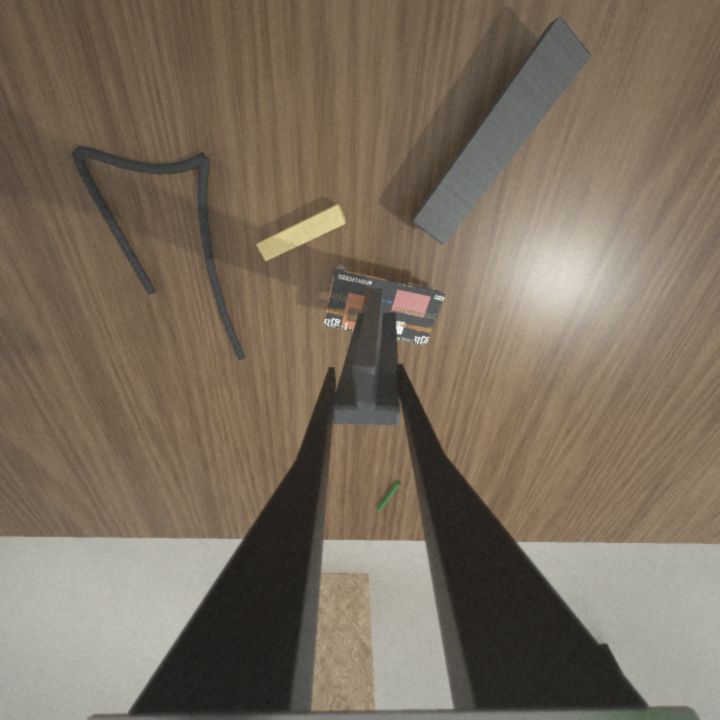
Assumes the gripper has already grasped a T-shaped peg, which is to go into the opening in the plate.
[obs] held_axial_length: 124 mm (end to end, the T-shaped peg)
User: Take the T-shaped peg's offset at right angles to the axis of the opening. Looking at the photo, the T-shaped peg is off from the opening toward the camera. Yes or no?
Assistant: Yes
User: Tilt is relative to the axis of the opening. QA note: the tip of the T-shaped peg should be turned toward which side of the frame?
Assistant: Left
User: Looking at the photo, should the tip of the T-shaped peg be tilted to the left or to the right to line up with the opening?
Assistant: To the left.
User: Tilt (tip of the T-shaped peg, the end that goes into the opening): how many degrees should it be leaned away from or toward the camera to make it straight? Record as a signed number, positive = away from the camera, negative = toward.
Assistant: -6°
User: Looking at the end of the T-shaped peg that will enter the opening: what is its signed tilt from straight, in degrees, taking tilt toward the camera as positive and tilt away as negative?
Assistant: -6°
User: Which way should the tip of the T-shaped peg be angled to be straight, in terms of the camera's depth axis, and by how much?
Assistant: Toward the camera, 6°
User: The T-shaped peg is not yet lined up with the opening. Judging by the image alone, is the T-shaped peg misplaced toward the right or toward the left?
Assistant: Toward the right
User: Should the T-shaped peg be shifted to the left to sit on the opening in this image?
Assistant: Yes
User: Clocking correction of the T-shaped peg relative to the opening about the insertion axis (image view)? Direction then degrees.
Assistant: CW 16 deg
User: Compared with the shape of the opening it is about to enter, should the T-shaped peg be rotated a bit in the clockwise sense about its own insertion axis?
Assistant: Yes
